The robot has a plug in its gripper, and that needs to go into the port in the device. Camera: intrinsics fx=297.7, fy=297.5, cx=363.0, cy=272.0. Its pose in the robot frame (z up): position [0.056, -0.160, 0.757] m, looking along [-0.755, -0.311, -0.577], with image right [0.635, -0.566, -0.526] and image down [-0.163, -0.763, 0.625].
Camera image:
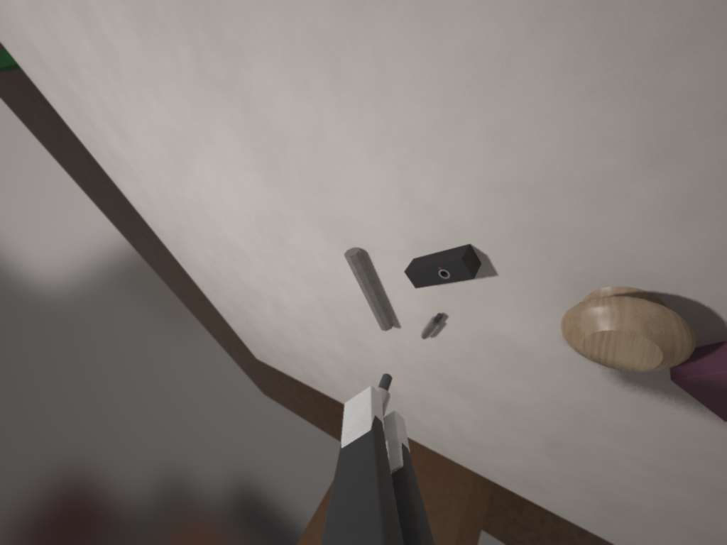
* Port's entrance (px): (444, 274)
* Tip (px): (387, 375)
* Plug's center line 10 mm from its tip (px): (381, 391)
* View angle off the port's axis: 46°
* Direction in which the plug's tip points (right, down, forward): [0.36, -0.54, 0.76]
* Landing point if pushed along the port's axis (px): (447, 272)
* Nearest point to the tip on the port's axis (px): (384, 376)
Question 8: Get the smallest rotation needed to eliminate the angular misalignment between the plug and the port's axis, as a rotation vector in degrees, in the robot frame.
[2, -15, 0]
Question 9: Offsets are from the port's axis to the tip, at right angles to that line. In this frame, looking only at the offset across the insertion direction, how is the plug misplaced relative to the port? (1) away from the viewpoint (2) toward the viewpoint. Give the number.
2
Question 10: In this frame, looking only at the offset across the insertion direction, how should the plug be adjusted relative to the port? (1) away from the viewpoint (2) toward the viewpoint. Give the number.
1
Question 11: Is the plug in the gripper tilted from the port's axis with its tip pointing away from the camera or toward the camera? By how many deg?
Away, 13°
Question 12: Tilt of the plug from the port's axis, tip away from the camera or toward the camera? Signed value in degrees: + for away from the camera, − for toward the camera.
13
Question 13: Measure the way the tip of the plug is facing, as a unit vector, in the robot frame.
[-0.26, -0.03, -0.97]
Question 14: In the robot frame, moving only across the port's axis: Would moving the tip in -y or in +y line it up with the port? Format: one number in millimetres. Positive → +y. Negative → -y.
-0.6
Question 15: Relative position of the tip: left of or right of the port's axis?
Right
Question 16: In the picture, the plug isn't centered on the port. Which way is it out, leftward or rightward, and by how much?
Rightward, 1.6 mm
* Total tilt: 15°
